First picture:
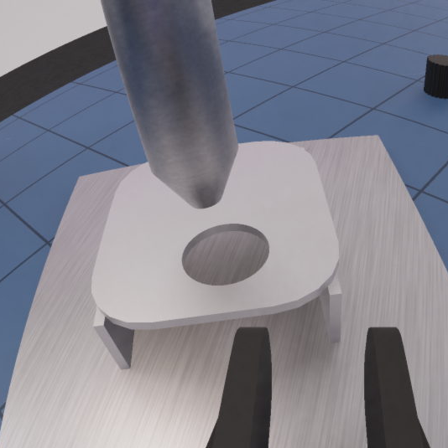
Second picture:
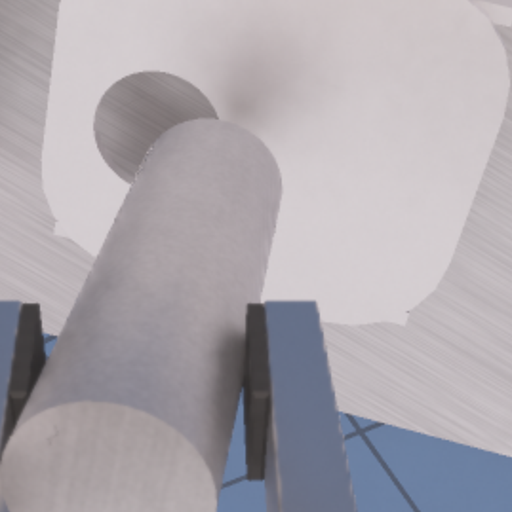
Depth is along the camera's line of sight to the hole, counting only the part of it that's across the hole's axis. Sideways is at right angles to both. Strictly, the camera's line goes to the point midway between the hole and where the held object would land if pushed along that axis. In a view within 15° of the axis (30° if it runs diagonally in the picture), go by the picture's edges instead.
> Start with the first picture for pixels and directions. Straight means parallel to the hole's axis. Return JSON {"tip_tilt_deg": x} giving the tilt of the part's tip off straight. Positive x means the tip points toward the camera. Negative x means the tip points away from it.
{"tip_tilt_deg": 2}
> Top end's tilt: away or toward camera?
away
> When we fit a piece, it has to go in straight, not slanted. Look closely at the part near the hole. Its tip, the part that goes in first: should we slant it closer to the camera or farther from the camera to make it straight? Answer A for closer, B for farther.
B
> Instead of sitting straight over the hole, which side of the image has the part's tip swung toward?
Right
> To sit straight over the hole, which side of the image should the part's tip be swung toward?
Left
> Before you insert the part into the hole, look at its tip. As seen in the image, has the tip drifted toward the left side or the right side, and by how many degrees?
The right side, 2 degrees
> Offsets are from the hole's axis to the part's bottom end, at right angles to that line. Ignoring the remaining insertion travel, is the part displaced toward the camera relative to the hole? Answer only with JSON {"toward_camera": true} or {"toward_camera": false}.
{"toward_camera": false}
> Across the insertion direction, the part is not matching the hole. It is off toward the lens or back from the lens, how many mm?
Back from the lens, 13.1 mm.
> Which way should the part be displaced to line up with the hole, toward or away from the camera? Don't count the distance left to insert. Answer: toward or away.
toward
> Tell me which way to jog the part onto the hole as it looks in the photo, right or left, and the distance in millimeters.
Right, 1.9 millimeters
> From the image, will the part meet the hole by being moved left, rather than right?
No
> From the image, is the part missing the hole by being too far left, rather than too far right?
Yes
